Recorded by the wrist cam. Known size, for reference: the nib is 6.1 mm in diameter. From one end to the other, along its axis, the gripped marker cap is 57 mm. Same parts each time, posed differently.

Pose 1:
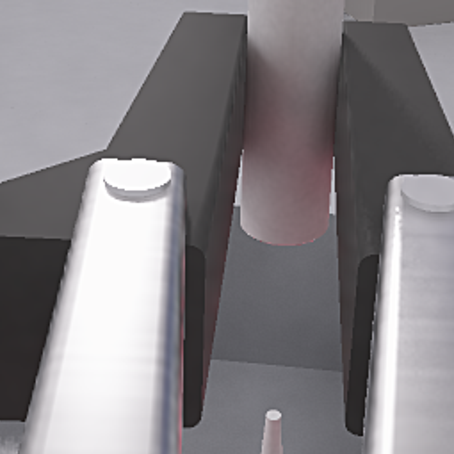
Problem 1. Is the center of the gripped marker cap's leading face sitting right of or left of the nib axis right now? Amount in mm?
0 mm
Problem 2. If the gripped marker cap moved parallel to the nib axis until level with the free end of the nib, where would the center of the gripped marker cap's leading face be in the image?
(273, 415)
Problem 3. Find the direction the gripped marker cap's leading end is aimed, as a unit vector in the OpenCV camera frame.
[-0.06, 0.93, 0.35]
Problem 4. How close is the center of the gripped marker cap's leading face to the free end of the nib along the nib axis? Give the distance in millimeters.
27 mm

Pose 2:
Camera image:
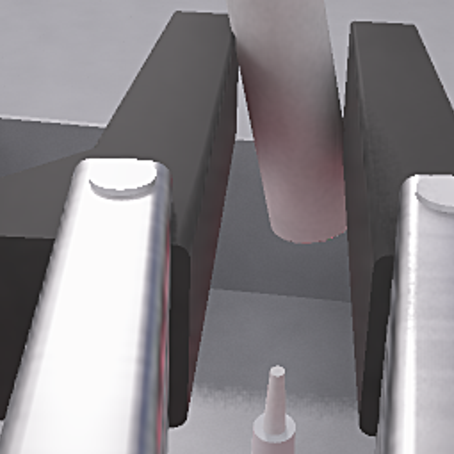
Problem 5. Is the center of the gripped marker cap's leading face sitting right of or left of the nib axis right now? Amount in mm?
right, 3 mm
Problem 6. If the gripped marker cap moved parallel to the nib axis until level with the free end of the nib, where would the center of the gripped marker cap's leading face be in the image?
(303, 371)
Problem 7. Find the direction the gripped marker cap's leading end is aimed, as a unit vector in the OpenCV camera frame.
[0.14, 0.89, 0.42]
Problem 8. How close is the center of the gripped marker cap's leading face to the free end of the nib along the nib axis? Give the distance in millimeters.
23 mm

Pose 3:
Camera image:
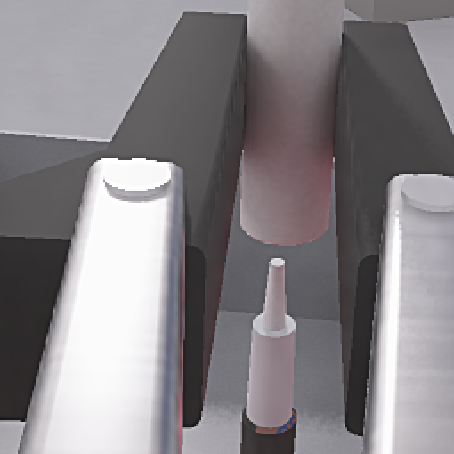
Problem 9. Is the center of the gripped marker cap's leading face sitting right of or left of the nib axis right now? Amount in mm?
right, 1 mm
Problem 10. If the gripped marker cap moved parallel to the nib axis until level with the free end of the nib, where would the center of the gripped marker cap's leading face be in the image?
(280, 297)
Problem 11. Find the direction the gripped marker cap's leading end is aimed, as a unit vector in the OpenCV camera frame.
[-0.06, 0.93, 0.35]
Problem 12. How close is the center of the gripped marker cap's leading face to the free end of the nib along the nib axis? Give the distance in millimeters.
10 mm

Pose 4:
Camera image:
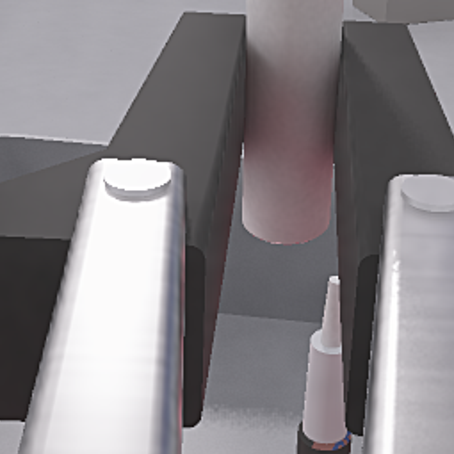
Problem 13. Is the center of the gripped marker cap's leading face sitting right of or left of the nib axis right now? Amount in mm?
left, 7 mm
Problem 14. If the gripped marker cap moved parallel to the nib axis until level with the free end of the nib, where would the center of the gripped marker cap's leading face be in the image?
(281, 305)
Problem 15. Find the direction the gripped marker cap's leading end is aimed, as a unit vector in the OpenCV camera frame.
[-0.05, 0.91, 0.42]
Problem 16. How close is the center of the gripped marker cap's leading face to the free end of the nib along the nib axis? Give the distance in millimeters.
12 mm

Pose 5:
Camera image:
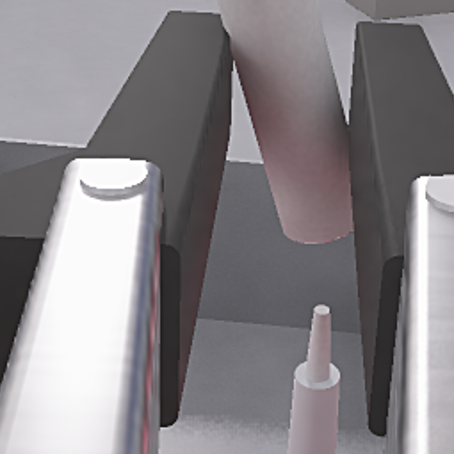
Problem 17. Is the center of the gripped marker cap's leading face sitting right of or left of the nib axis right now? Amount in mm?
0 mm
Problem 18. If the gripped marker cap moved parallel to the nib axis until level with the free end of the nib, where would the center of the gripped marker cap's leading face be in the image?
(320, 303)
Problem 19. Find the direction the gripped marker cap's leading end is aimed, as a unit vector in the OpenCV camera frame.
[0.23, 0.91, 0.34]
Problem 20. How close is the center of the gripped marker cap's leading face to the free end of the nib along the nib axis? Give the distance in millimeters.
11 mm

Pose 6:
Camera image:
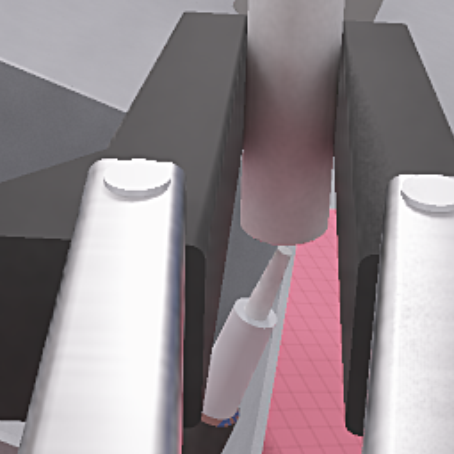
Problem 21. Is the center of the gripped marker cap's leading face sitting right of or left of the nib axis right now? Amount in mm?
left, 1 mm
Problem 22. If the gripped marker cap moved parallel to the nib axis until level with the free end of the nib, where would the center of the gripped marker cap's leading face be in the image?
(272, 249)
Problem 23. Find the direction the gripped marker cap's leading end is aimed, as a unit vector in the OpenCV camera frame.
[-0.06, 0.93, 0.35]
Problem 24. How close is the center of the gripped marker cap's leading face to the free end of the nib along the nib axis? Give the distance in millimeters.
4 mm

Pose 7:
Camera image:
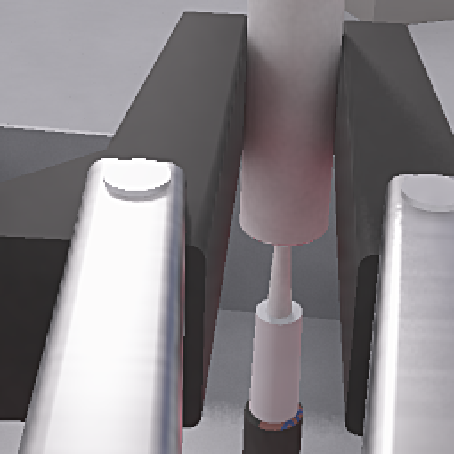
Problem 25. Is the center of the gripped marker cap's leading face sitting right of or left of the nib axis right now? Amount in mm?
0 mm
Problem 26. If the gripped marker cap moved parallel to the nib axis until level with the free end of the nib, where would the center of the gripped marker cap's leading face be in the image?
(282, 243)
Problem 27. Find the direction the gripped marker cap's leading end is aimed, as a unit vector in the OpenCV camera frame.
[-0.06, 0.94, 0.34]
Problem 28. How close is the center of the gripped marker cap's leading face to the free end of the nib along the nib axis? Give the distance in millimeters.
3 mm

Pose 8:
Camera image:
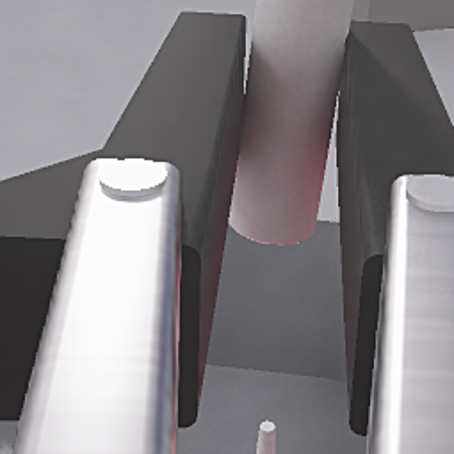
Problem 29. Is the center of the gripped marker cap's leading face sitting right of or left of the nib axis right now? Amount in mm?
left, 1 mm
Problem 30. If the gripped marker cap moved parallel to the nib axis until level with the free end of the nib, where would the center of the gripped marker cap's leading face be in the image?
(257, 425)
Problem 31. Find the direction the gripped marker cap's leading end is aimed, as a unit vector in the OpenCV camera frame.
[-0.15, 0.93, 0.33]
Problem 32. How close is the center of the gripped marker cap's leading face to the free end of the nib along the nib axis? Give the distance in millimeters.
29 mm
